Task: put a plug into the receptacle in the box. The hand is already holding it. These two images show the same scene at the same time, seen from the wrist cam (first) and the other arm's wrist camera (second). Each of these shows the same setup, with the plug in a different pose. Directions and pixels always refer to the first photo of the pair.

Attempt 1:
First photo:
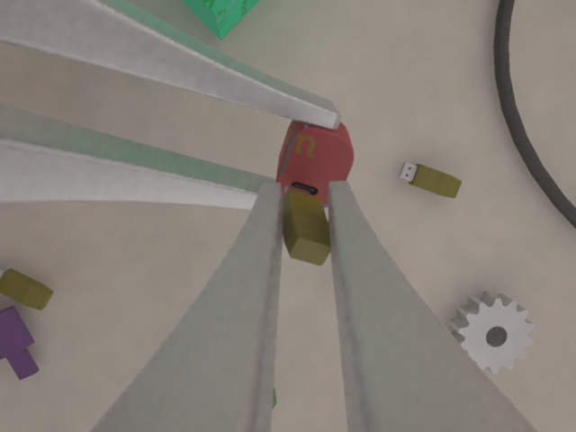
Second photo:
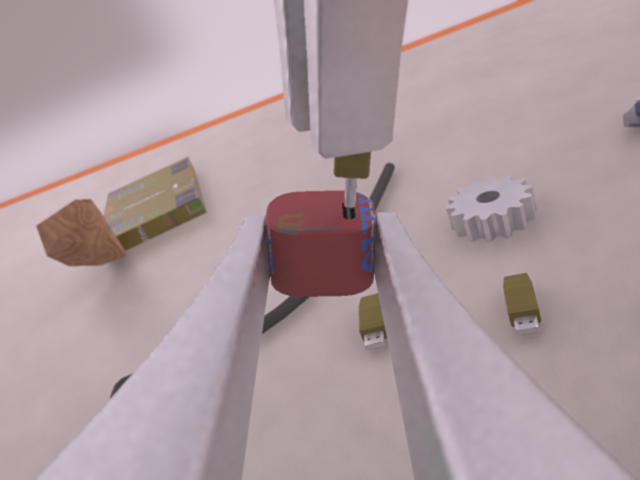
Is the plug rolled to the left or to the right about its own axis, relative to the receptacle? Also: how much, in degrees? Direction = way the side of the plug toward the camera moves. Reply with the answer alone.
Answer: 5.2° right

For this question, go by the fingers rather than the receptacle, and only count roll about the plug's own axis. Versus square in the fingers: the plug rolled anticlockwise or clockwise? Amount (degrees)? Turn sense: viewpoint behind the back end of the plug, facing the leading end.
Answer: 24.7° clockwise

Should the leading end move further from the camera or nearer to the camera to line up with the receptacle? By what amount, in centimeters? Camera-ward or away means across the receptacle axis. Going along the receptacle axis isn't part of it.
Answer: 0.05 cm further

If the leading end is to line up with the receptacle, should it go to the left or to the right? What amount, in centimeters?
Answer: 0.21 cm right

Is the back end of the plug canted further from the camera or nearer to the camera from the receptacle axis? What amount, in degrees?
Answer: 5.9° further
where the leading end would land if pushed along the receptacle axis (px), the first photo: (297, 187)

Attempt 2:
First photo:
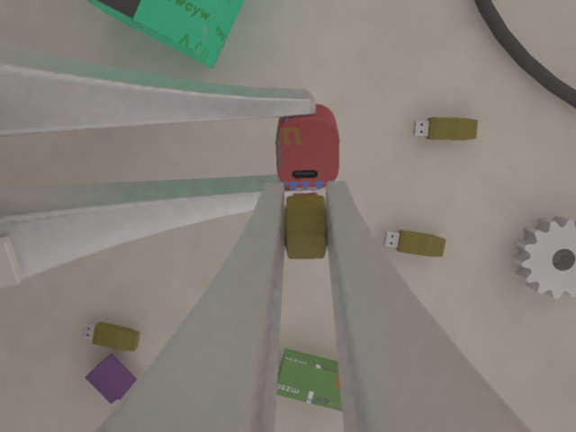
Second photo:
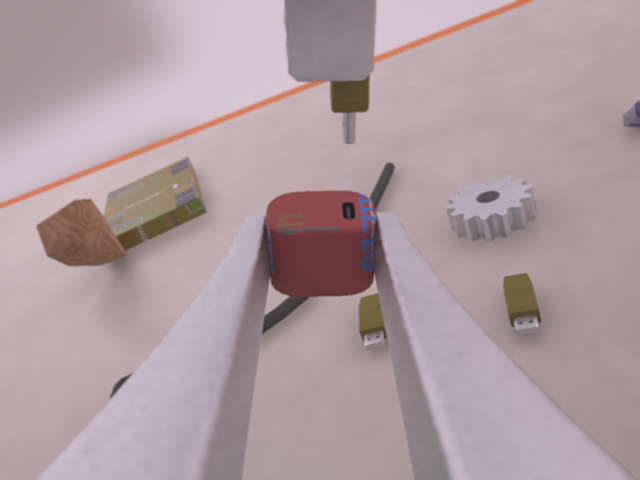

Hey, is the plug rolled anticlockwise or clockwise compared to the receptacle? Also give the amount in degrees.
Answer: 0.0°

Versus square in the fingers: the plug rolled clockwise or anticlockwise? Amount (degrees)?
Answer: 0.0°

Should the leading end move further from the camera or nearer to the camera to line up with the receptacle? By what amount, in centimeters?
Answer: 0.00 cm

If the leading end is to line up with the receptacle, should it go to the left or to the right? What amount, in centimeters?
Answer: 0.00 cm

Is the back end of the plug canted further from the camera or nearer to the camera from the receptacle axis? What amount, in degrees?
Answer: 0.0°
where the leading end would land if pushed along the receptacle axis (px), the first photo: (304, 174)

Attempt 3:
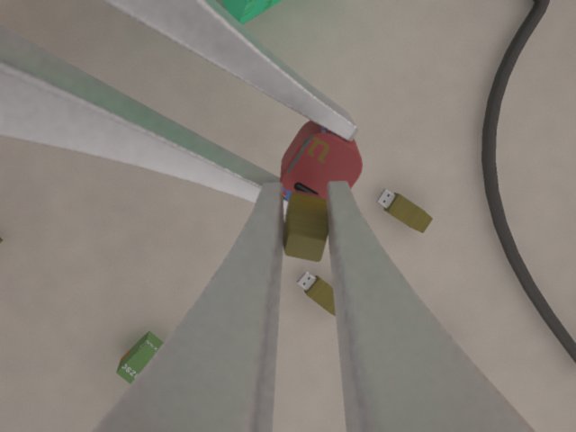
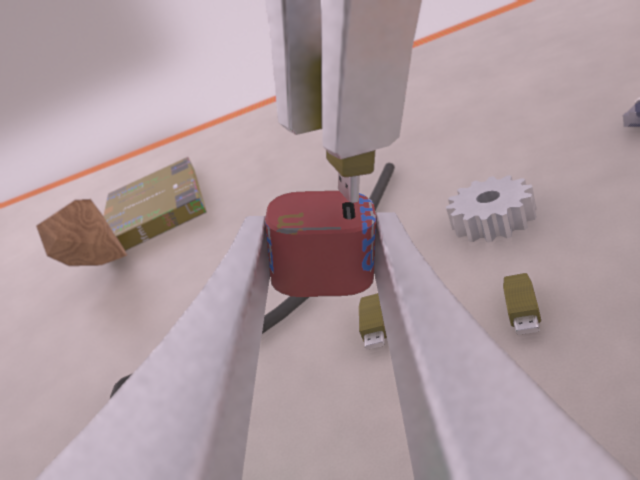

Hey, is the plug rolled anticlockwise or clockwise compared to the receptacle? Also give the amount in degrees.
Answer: 19.9° anticlockwise

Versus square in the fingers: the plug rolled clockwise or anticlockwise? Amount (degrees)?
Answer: 13.5° clockwise

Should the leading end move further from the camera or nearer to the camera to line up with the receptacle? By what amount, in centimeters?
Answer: 0.01 cm further

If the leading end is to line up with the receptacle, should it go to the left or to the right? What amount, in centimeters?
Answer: 0.01 cm left

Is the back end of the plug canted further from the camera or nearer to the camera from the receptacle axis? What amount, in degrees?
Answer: 1.4° further
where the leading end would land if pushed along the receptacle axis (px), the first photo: (306, 190)

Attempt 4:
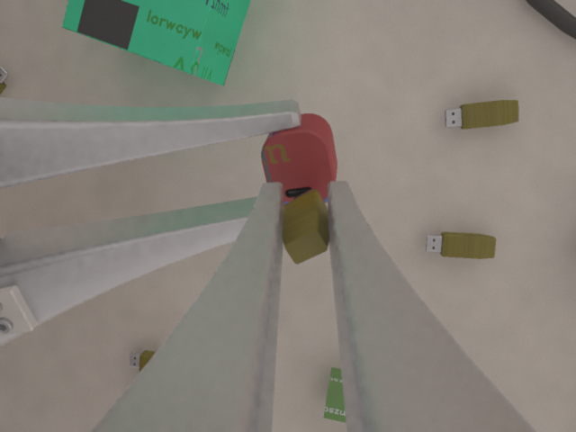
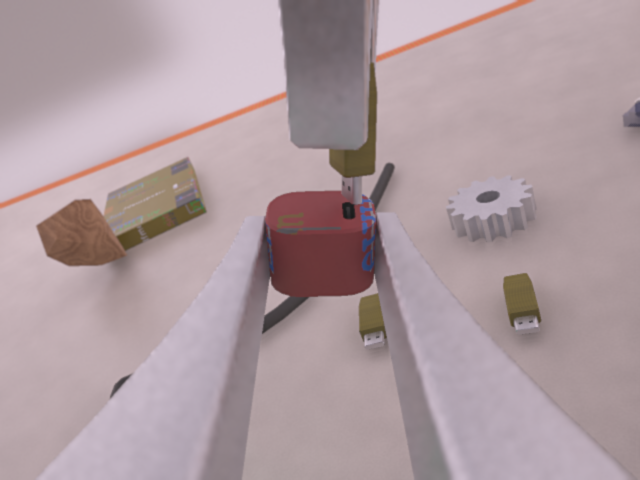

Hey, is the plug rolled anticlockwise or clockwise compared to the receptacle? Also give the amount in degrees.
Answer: 18.1° anticlockwise

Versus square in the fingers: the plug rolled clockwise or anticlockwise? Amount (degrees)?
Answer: 27.6° anticlockwise

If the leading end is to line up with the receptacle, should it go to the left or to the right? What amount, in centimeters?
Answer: 0.22 cm left

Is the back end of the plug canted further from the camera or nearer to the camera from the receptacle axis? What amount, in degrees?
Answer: 1.9° nearer
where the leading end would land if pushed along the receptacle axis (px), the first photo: (305, 193)

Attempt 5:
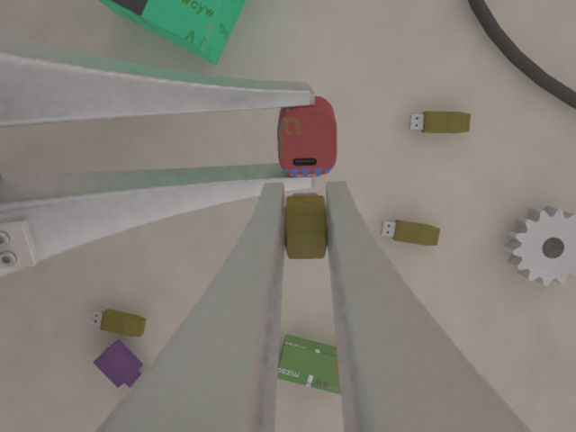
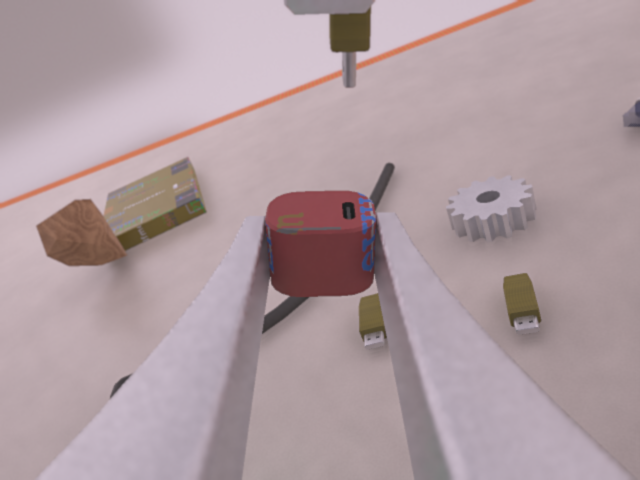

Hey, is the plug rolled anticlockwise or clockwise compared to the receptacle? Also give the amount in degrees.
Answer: 0.0°

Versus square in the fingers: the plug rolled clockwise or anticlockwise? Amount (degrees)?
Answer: 0.0°

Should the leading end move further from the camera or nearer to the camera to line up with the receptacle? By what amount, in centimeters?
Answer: 0.00 cm

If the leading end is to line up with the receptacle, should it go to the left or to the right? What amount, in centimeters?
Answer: 0.00 cm

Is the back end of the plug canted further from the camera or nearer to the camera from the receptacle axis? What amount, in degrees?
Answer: 0.0°
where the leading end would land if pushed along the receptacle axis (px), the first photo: (304, 161)
